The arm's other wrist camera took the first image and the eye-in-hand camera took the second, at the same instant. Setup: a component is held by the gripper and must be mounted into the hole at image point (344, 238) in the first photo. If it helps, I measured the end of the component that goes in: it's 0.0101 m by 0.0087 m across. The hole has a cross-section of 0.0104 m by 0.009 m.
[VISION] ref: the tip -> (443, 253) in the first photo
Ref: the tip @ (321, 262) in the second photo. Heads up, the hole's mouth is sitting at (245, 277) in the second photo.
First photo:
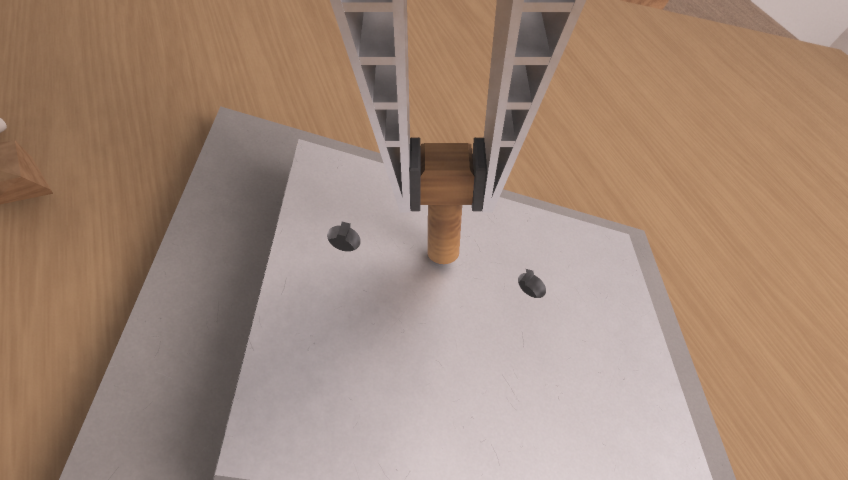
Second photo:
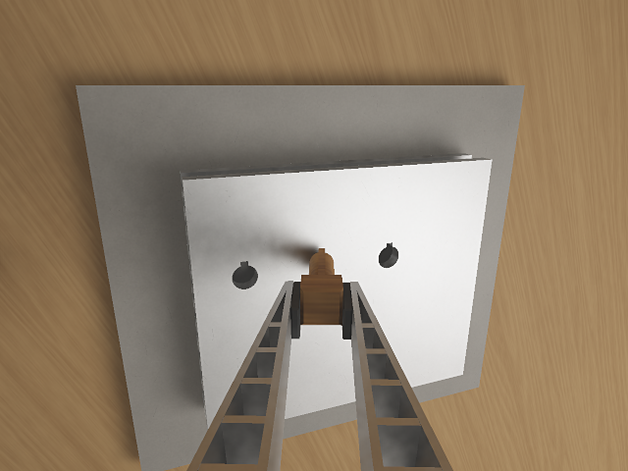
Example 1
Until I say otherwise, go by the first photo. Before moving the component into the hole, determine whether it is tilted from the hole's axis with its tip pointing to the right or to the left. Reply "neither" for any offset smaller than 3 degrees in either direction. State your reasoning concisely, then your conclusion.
Tip at (443, 253)
30 mm back along its center line: (446, 167)
If it were straight, that would be at (490, 173)
The difference has a component of 42.2 px to the left
At about 4.19 px/mm, that's 42.2 / 4.19 = 10.1 mm
Its tail end leans asin(10.1 / 30) = 20° that way, so its tip points to the right
Answer: Right
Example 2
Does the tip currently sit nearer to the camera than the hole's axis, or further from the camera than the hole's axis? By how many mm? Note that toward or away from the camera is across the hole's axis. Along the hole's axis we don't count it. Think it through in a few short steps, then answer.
The first photo: tip at (443, 253), hole at (344, 238)
The second photo: tip at (321, 262), hole at (245, 277)
Let g be the gap along the axis, d the offset away from the first photo's camera, and s the offset to the right in the first photo
s ≈ 25.6 mm
In the first photo it looks 6.0 mm out along the axis: 0.7 g + 0.71 d - 0.09 s = 6.0
In the second photo it looks 7.3 mm out along the axis: 0.44 g - 0.72 d + 0.54 s = 7.3
Solving: g = 1.6 mm, d = 10.1 mm
Answer: Further, 10.1 mm
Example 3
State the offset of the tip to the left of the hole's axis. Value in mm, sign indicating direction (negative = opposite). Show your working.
Tip at (443, 253), hole at (344, 238)
Gap along the axis ≈ 1.6 mm
Pushed straight in, it lands at (441, 256)
Its miss has a component of 95.3 px to the right
Scale that way ≈ 3.72 px/mm
Offset = 95.3 / 3.72 = 25.6 mm
Answer: -25.6
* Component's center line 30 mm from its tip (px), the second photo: (321, 302)
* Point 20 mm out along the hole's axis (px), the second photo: (257, 303)
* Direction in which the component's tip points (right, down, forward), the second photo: [0.02, -0.33, 0.94]
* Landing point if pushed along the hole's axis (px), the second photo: (320, 261)
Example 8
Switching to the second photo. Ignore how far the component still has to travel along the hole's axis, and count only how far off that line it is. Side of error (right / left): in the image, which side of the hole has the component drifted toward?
Right
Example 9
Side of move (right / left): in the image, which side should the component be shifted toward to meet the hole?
Left
